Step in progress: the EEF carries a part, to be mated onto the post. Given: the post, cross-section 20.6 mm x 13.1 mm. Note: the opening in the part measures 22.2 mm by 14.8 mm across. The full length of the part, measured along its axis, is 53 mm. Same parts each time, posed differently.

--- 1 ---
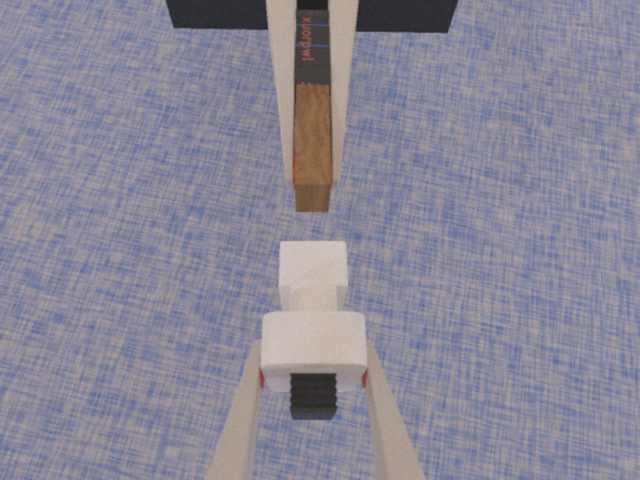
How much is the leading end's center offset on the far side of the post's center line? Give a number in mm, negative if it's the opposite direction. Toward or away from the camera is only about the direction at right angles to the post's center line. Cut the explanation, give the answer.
0.0
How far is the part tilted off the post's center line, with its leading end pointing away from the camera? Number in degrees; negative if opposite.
0
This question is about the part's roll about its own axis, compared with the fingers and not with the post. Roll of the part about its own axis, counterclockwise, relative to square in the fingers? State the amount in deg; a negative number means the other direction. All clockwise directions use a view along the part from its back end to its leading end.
0
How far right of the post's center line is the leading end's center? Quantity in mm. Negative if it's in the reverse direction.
0.0
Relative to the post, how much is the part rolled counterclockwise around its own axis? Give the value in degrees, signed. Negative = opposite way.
0
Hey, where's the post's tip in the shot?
[312, 198]
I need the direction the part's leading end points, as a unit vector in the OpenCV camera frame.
[-0.01, -0.90, 0.43]
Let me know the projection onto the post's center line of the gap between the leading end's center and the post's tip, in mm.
24.5

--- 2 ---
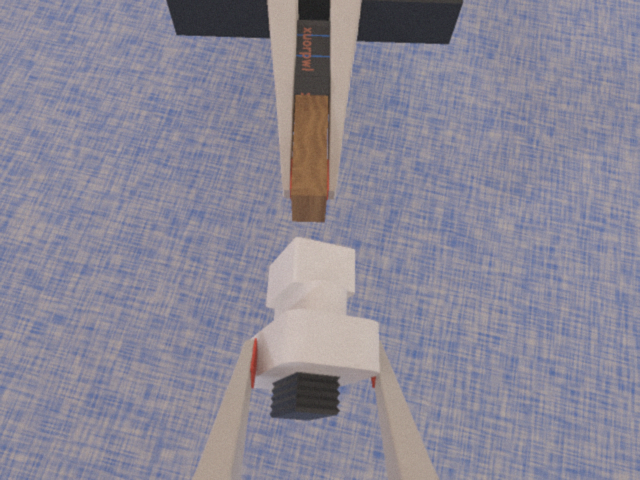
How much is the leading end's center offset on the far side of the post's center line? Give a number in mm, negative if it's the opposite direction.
-2.9
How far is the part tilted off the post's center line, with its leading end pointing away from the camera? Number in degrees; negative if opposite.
0
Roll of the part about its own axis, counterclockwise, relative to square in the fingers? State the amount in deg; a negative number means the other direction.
-21
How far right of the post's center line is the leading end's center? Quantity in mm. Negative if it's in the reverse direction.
1.1
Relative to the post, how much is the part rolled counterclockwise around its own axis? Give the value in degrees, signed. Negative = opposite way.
-21
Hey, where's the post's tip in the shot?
[308, 209]
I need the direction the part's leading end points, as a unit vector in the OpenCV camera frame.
[0.04, -0.90, 0.43]
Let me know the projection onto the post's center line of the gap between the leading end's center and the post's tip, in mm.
21.6

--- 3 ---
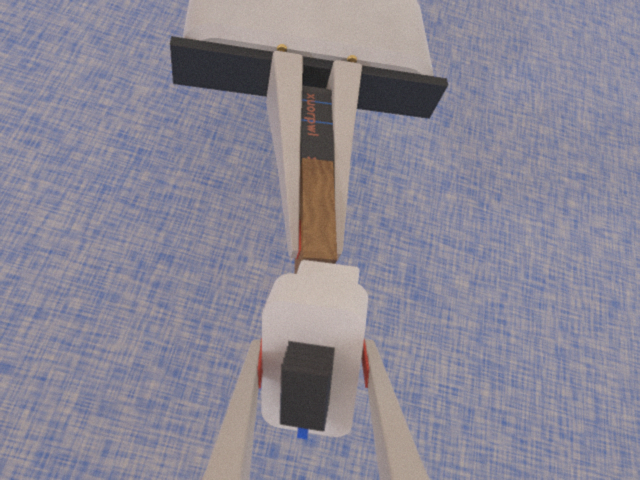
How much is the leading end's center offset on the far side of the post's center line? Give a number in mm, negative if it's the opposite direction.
0.9
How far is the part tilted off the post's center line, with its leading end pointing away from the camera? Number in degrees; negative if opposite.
32
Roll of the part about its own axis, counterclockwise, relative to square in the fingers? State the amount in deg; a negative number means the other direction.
-3
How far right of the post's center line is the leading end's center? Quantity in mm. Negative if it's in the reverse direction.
4.5
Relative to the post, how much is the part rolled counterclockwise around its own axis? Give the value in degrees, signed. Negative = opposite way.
10
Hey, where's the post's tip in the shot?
[315, 270]
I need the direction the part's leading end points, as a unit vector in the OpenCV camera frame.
[0.14, -0.47, 0.87]
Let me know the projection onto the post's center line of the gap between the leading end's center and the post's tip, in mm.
10.5

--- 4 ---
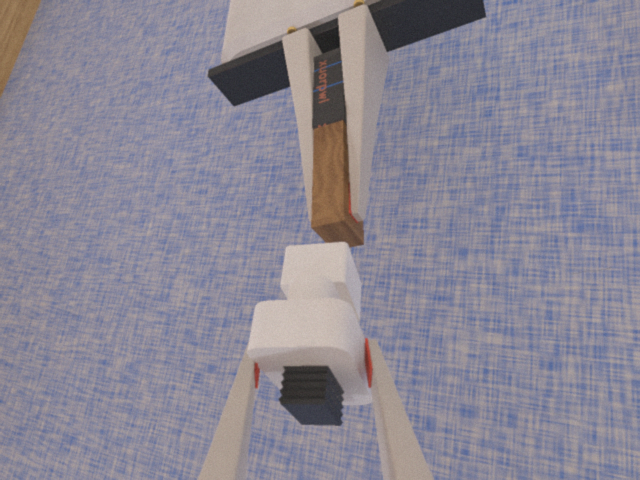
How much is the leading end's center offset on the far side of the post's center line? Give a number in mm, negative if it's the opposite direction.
-1.4
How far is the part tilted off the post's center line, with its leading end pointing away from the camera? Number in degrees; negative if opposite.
7
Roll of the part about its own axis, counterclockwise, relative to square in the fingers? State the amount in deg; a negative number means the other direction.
15
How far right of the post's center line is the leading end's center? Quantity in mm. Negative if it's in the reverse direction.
-4.8
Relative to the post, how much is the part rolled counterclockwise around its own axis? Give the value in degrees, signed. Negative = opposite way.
-11
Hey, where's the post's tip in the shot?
[338, 236]
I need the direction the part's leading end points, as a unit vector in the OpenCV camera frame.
[0.08, -0.82, 0.57]
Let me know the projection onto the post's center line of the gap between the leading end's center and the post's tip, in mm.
13.1

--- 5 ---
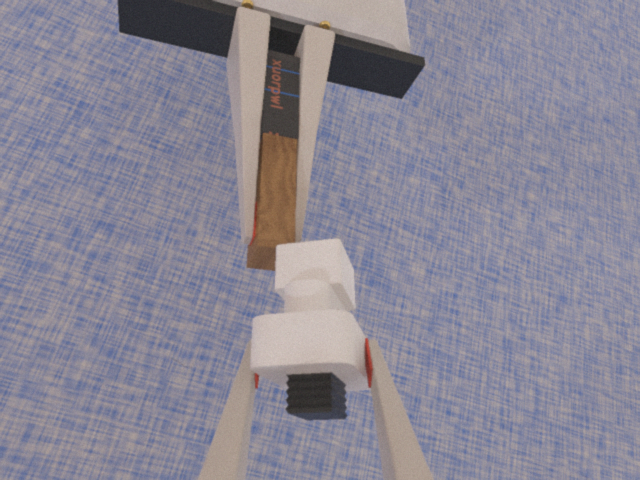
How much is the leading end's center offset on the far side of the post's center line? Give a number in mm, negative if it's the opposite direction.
-1.8
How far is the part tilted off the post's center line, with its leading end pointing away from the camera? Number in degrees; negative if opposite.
0
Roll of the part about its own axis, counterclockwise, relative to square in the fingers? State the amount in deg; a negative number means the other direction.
15
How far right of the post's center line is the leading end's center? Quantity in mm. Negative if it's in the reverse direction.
17.0
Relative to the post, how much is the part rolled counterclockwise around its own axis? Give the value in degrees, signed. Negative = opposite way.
31
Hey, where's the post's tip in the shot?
[269, 259]
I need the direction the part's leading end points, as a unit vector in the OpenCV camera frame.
[-0.01, -0.90, 0.43]
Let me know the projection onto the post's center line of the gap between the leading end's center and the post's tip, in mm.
0.1

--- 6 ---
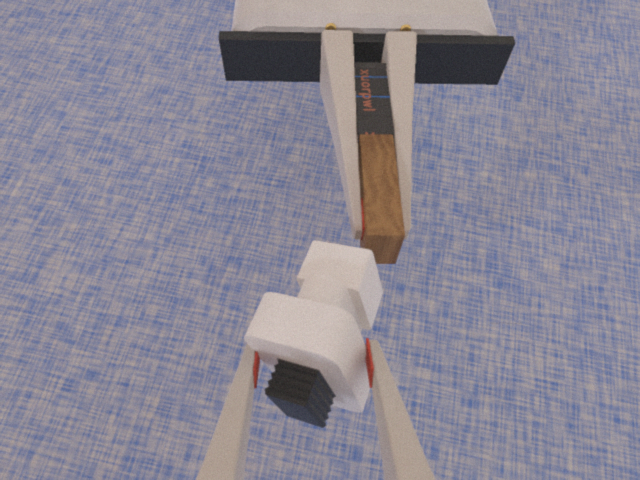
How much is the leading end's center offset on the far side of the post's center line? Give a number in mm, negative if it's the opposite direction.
0.3
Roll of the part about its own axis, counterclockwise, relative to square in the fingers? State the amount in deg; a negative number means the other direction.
16
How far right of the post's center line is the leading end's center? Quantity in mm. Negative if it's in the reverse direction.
-12.3
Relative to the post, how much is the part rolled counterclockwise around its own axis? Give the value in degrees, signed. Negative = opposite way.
16
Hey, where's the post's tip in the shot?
[382, 250]
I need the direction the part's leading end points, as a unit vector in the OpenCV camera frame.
[0.34, -0.80, 0.49]
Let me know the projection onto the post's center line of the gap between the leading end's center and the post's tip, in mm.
6.0

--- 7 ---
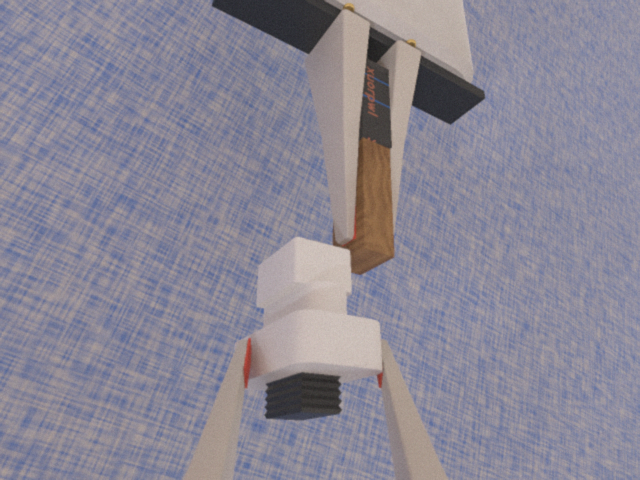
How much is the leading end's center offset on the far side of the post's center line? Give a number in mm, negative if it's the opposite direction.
-4.2
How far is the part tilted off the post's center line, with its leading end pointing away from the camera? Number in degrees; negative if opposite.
-1
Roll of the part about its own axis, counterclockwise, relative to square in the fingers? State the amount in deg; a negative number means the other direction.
-30
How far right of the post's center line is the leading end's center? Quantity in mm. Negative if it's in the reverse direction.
-21.5
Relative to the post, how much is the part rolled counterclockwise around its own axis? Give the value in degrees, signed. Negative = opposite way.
0
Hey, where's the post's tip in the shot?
[362, 262]
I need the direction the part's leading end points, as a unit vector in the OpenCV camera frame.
[-0.01, -0.90, 0.43]
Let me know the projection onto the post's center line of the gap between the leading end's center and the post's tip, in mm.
0.7

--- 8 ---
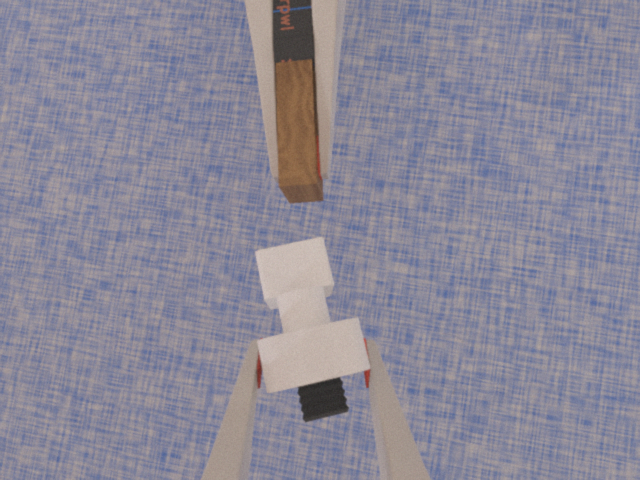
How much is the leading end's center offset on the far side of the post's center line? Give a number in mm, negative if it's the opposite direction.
-3.7
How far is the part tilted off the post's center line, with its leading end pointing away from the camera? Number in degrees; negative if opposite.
2
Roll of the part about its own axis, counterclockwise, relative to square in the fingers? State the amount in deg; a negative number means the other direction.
0
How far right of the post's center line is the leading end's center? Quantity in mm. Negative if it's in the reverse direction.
-4.8
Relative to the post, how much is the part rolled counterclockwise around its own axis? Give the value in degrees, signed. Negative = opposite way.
-9
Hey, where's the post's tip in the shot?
[302, 194]
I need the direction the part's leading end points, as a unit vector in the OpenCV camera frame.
[-0.22, -0.95, 0.24]
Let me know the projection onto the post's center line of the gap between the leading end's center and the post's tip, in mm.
22.5
